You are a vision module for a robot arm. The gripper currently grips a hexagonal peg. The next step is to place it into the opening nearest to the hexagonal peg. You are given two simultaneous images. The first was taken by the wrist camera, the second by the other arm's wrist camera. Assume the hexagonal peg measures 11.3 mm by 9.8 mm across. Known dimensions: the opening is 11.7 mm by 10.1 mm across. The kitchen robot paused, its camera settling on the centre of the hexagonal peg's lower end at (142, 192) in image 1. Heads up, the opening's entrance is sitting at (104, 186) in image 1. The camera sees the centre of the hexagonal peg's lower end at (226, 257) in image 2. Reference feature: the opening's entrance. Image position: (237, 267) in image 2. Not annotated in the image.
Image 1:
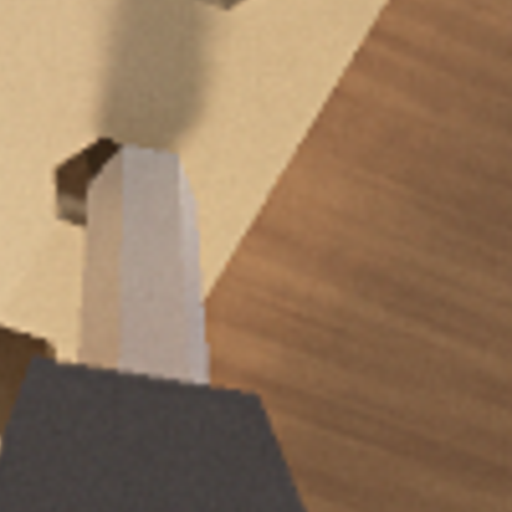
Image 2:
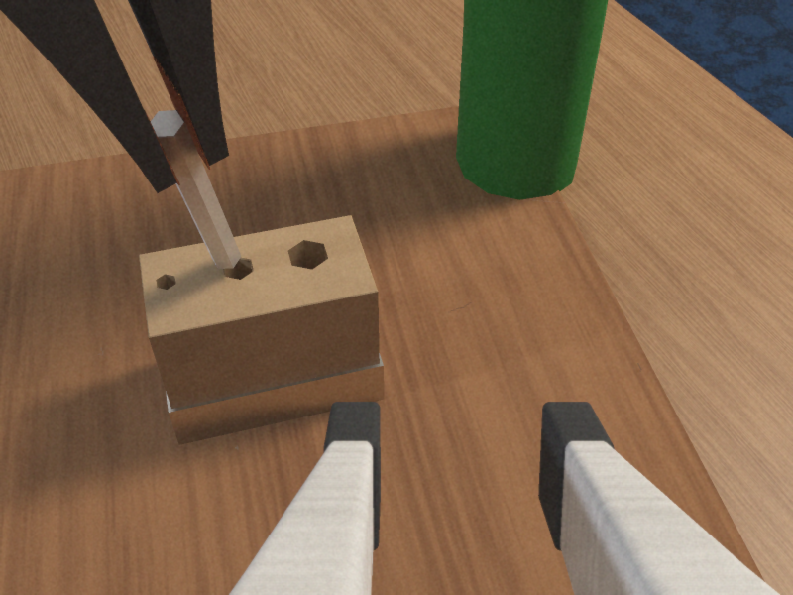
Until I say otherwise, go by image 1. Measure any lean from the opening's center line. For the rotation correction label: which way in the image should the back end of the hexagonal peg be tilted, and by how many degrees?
Right, 6.4°
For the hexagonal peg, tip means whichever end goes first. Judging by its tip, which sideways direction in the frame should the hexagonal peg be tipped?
Left
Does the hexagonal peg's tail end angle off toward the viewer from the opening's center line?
yes
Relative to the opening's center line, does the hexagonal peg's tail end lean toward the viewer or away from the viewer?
toward
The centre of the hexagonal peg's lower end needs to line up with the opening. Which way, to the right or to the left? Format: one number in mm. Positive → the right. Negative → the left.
-3.6
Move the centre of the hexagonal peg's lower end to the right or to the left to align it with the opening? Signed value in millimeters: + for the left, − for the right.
+3.6
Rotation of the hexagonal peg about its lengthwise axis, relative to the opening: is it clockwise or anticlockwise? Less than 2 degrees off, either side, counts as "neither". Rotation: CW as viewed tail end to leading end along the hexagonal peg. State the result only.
anticlockwise
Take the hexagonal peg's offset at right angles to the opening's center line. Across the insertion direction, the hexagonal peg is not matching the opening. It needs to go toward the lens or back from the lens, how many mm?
Back from the lens, 1.3 mm.
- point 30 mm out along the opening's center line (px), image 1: (156, 362)
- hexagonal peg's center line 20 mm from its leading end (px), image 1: (142, 268)
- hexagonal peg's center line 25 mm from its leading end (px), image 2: (211, 223)
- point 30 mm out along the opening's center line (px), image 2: (226, 209)
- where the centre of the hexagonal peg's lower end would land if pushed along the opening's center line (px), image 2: (228, 266)
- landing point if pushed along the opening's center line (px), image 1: (134, 166)
